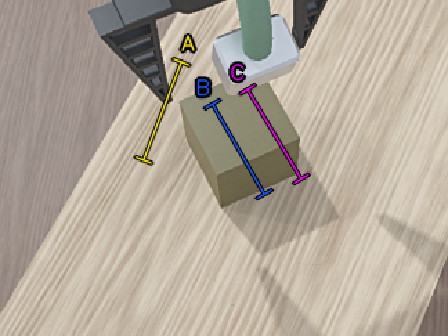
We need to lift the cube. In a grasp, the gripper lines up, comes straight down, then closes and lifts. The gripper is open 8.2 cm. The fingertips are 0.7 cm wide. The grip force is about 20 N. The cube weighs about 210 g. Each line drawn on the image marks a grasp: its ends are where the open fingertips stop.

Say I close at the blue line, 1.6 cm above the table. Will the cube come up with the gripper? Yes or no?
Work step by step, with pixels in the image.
Open fingertips: [212, 104] and [264, 194]
Way in: clear.
The fingers overlap it by 4.6 cm from their tips.
Width at the pads: 6.1 cm
Once gripped, the pads press on it head-on.
Weight: about 210 g
Center of mass: [240, 138], 0.2 cm horizontally from the middle of where it's gripped
The pads can hold that.
Answer: Yes
